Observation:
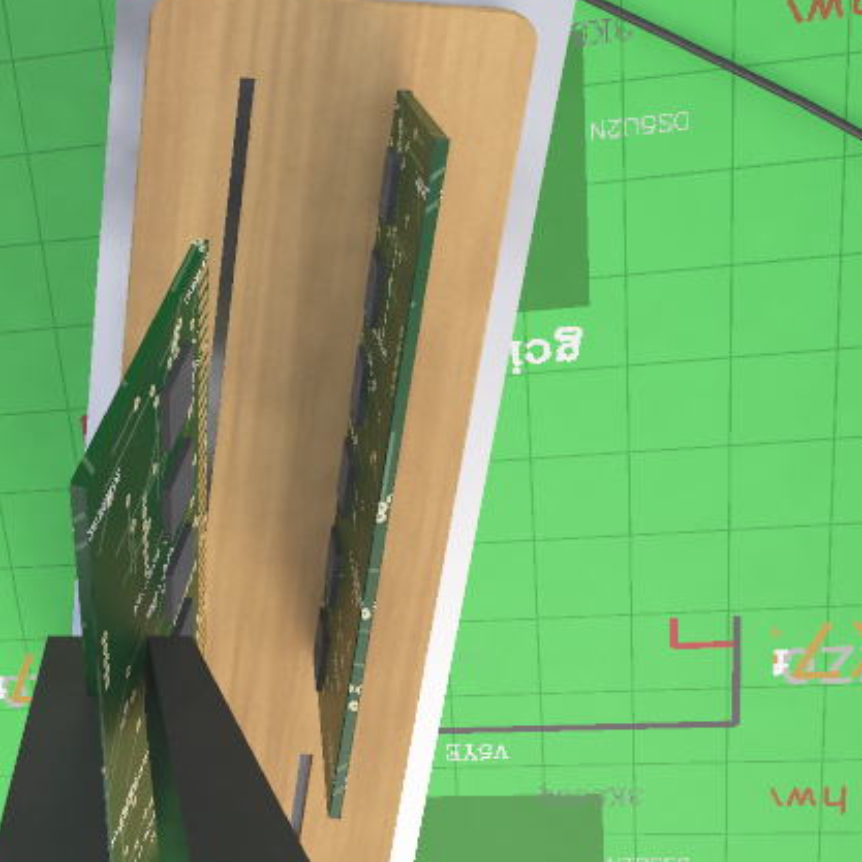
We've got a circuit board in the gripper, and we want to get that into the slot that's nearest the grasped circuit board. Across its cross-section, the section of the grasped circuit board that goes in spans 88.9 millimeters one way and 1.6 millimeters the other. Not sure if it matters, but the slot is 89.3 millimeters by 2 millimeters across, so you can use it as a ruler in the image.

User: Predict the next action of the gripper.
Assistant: Swing the circuit board's back end 12 degrees right and 19 degrees closer to the camera, pivoting on its leading end. Turn it 2 degrees clockwise, as seen from its back end. Shift the circuit board 10.4 mm closer to the camera. Then push it straight in.
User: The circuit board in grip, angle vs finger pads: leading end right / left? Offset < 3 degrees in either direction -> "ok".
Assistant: right
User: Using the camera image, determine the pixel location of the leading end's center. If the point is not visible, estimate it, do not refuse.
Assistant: [200, 516]
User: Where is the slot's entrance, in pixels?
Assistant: [215, 384]
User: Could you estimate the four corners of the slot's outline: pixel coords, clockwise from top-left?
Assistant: [238, 90], [253, 92], [194, 636], [182, 634]
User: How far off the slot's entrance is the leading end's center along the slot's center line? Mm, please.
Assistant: 21.1 mm
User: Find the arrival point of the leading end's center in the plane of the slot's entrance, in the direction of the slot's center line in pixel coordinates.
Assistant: [206, 448]
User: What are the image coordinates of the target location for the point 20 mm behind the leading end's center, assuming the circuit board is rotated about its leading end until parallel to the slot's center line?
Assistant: [193, 599]
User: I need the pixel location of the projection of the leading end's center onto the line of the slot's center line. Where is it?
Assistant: [210, 445]
